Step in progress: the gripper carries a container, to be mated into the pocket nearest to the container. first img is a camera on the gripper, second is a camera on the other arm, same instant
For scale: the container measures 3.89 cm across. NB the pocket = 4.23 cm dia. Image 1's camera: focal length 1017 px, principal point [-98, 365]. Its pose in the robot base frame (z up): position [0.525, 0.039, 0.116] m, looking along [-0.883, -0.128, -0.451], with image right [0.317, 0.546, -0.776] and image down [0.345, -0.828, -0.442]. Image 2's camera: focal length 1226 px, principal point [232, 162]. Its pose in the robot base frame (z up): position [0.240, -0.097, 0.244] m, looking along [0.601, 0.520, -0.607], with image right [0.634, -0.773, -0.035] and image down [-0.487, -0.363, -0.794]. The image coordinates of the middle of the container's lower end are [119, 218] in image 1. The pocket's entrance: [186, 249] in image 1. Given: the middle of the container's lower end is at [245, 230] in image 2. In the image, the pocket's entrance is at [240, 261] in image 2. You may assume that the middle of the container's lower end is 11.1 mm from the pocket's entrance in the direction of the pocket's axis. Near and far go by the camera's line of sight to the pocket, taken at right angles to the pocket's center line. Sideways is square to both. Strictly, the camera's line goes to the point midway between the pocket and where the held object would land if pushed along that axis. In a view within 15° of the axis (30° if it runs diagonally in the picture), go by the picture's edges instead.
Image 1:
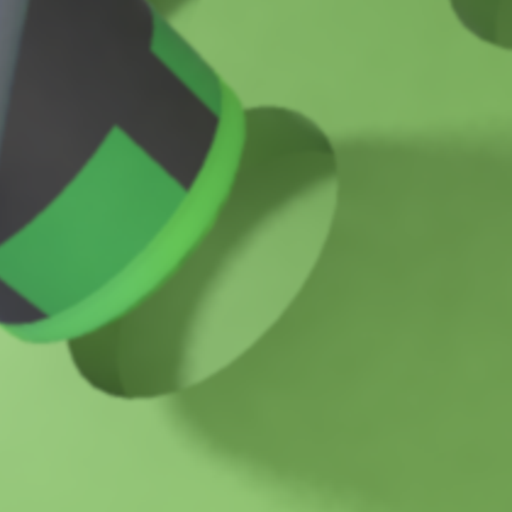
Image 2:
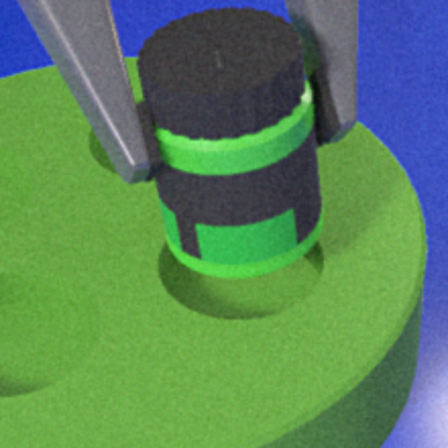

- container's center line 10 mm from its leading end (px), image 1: [63, 169]
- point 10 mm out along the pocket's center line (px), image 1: [133, 209]
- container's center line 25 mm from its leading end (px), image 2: [233, 149]
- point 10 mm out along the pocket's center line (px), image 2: [239, 231]
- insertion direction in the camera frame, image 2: [0.04, 0.79, 0.61]
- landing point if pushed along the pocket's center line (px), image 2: [246, 263]
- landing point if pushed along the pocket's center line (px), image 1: [178, 262]
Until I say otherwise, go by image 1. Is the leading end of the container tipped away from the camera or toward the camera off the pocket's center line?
toward
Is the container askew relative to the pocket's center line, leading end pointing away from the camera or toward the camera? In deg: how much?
3° toward
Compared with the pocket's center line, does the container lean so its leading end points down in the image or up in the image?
down
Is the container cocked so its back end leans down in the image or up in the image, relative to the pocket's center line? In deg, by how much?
4° up
